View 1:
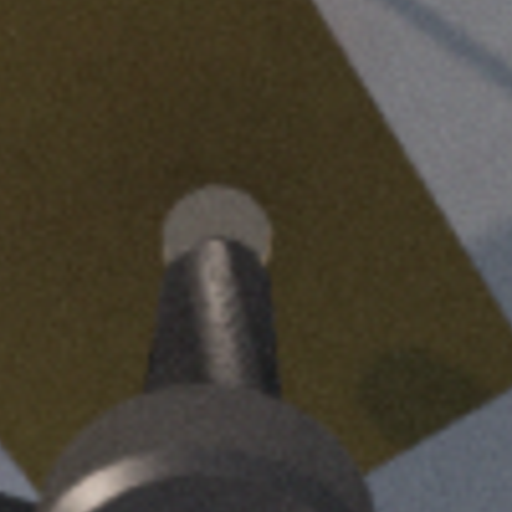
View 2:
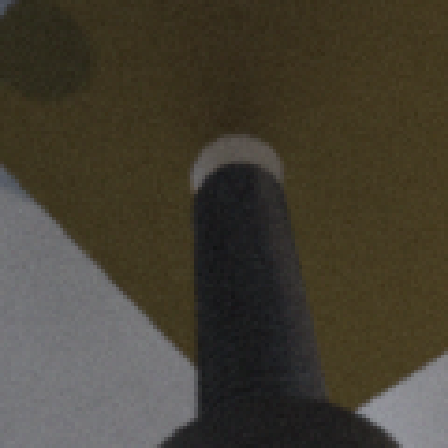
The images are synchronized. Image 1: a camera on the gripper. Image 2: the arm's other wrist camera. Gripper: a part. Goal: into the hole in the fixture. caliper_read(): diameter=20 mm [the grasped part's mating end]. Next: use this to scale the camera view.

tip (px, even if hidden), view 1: (216, 287)
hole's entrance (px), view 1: (217, 240)
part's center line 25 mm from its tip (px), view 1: (215, 329)
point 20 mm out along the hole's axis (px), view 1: (218, 267)
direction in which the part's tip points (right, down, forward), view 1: [0.02, -0.35, 0.94]
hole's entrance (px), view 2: (237, 181)
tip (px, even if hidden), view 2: (239, 205)
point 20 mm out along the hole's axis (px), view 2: (239, 216)
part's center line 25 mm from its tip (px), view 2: (245, 257)
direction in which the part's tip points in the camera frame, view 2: [-0.03, -0.60, 0.80]
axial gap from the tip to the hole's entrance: 22.0 mm
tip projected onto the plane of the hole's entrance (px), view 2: (237, 167)
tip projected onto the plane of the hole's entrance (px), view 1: (215, 256)

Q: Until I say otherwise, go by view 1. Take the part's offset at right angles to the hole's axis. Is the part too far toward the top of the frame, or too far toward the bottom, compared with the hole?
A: Too far toward the bottom

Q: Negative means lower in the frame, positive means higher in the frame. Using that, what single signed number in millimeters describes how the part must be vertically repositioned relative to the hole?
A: +3.2 mm

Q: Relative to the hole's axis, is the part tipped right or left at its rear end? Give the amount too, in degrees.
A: 1 degree left

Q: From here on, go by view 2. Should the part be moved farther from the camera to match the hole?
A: Yes

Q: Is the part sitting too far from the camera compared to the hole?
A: No
